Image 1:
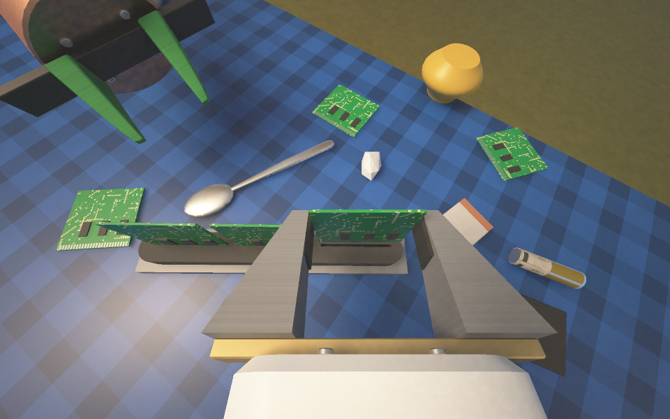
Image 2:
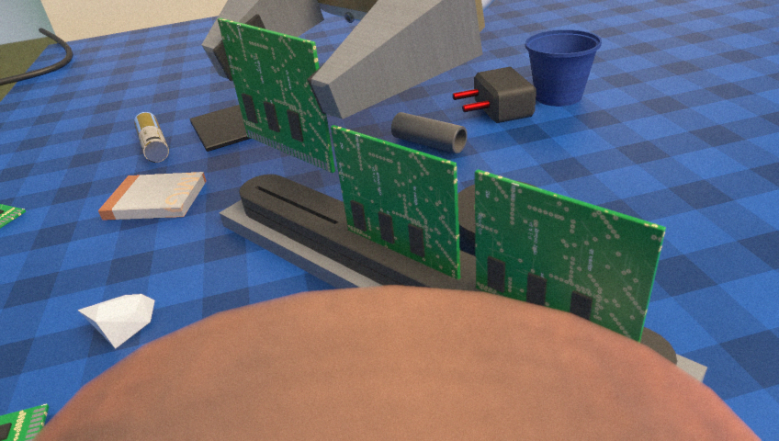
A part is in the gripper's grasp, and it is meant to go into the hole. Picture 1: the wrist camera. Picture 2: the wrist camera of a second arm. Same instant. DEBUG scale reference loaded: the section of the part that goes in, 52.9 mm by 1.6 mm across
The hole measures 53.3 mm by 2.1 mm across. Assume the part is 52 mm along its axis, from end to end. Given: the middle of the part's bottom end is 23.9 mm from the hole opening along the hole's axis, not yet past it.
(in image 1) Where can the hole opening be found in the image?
[356, 245]

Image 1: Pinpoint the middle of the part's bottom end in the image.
[359, 241]

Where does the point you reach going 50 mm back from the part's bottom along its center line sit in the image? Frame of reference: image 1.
[367, 212]

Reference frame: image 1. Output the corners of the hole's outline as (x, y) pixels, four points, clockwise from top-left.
[320, 243], [391, 244], [391, 247], [320, 246]

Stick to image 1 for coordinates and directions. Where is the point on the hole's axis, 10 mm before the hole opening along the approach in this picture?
[357, 242]

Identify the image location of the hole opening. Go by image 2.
[293, 203]

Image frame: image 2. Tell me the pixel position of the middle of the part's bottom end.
[288, 153]

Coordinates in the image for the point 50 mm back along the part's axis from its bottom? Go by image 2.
[263, 33]

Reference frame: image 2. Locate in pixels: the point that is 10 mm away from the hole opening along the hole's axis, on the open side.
[289, 184]

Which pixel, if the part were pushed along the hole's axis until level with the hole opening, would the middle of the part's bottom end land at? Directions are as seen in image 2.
[299, 201]

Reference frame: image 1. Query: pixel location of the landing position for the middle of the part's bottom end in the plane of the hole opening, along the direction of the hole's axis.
[355, 249]

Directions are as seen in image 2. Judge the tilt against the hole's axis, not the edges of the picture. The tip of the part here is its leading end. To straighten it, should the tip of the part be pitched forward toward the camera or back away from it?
The tip should be pitched forward toward the camera.

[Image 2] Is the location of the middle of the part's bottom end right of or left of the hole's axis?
Right

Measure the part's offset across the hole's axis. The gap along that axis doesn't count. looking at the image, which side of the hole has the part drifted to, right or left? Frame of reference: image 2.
right

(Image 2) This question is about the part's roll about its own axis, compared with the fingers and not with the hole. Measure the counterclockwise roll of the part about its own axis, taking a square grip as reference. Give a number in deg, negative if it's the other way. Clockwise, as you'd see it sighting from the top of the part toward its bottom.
0

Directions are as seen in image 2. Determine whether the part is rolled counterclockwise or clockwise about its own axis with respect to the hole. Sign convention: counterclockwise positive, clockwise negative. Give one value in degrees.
0

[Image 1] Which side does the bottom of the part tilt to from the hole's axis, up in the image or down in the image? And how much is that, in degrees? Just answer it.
Down, 1 deg
